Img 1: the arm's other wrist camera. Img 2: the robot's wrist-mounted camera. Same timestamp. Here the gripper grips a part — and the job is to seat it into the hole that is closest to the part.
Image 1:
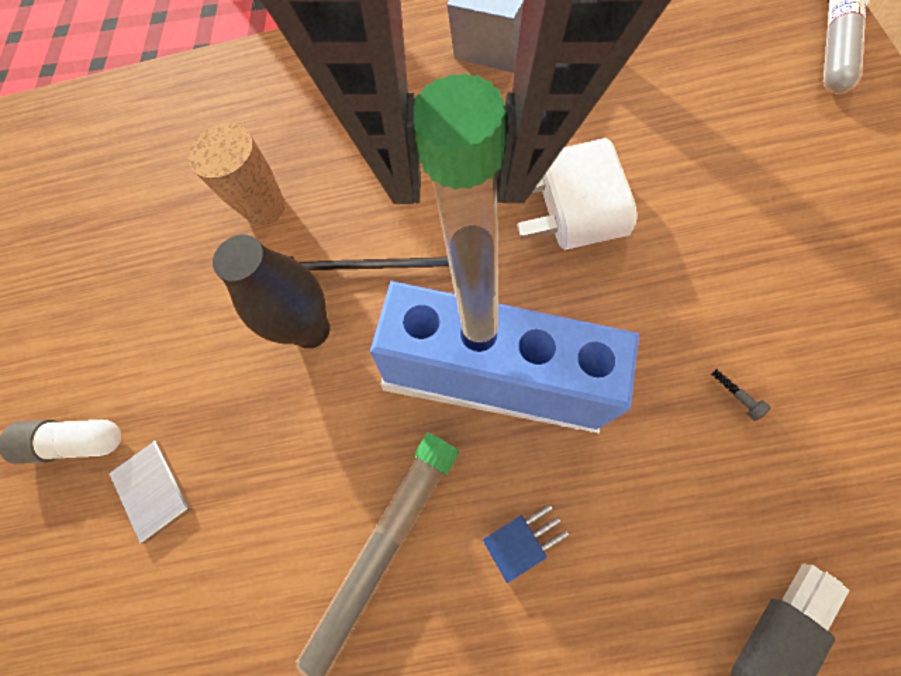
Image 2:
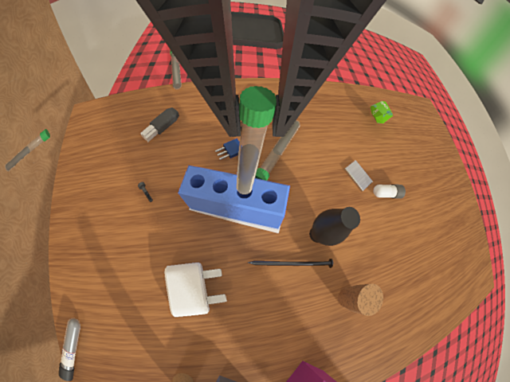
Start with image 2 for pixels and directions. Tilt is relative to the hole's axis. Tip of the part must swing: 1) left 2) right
2
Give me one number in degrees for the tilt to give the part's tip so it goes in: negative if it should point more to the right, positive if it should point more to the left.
-5°
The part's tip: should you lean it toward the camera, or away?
toward
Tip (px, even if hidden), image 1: x=480, y=325
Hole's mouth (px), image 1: x=478, y=334
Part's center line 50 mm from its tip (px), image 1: x=471, y=241
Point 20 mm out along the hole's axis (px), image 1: x=482, y=310
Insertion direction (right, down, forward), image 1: [0.00, 0.33, 0.94]
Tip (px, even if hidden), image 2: x=244, y=187
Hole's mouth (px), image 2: x=244, y=191
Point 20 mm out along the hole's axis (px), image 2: x=243, y=179
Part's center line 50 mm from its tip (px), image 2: x=250, y=150
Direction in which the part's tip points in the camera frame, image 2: [-0.10, 0.36, 0.93]
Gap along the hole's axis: 7.5 mm
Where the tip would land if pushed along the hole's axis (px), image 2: x=244, y=191
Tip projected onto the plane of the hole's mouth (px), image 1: x=478, y=334
